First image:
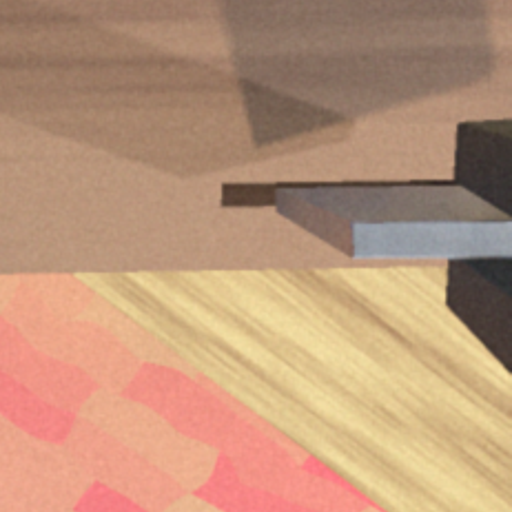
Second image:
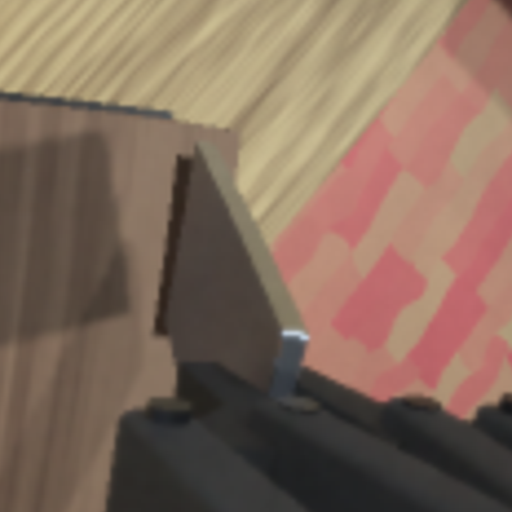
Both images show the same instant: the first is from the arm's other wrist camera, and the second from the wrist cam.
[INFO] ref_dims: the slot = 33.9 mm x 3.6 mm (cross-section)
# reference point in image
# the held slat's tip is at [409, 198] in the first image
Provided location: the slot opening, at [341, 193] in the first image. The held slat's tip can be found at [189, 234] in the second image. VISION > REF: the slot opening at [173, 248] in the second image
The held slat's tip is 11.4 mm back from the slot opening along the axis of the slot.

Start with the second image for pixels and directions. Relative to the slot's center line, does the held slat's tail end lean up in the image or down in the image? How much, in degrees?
down, 18 degrees
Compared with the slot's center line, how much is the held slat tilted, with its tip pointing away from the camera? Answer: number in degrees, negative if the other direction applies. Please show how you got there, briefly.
Tip at [189, 234]
30 mm back along its center line: [216, 312]
If it were straight, that would be at [274, 267]
The difference has a component of 31.0 px toward the camera
At about 5.65 px/mm, that's 31.0 / 5.65 = 5.5 mm
Its tail end leans asin(5.5 / 30) = 11° that way, so its tip points away from the camera
So: 11
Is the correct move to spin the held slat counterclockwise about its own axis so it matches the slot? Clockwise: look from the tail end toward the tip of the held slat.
no
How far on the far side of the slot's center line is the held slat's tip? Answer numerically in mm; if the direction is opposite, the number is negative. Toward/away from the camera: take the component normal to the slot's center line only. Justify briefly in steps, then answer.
The second image: tip at [189, 234], slot at [173, 248]
The first image: tip at [409, 198], slot at [341, 193]
Let g be the gap along the axis, d the offset away from the second image's camera, and s the offset downward in the second image
s ≈ -3.4 mm
In the second image it looks 1.7 mm out along the axis: 0.45 g + 0.89 d + 0.02 s = 1.7
In the first image it looks -4.8 mm across the axis (down is positive): 0.92 d + 0.38 s = -4.8
Solving: g = 11.5 mm, d = -3.8 mm
So: -3.8
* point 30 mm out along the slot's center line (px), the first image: [441, 270]
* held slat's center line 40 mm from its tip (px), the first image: [482, 217]
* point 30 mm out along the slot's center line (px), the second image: [250, 281]
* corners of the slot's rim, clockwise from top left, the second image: [176, 155], [193, 157], [168, 338], [152, 337]
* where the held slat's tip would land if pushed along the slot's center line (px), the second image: [163, 223]
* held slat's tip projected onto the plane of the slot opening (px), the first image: [373, 173]
